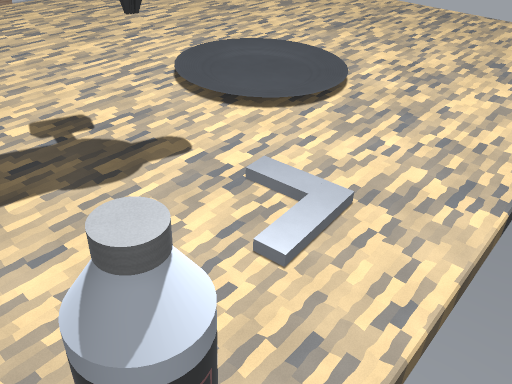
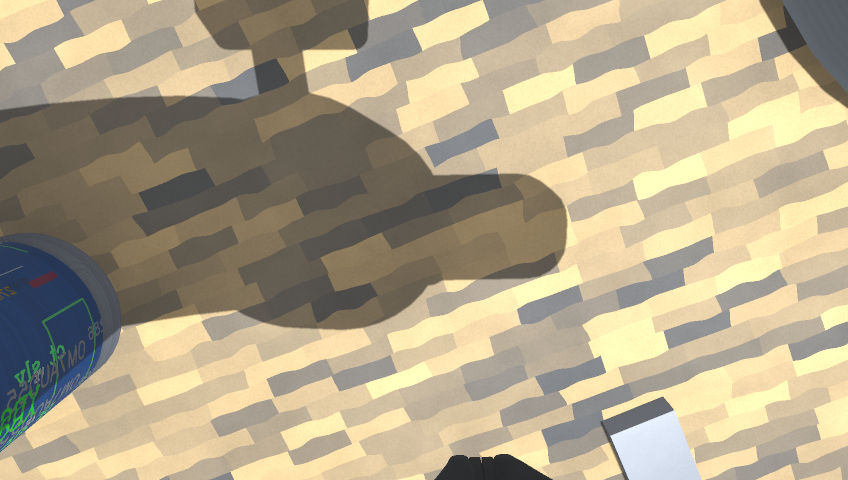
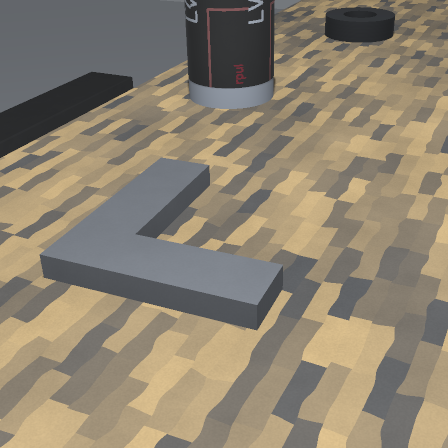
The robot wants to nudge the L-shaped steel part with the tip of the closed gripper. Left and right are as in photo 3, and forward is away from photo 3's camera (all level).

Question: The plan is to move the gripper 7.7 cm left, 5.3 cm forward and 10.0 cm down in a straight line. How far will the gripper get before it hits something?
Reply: All the way
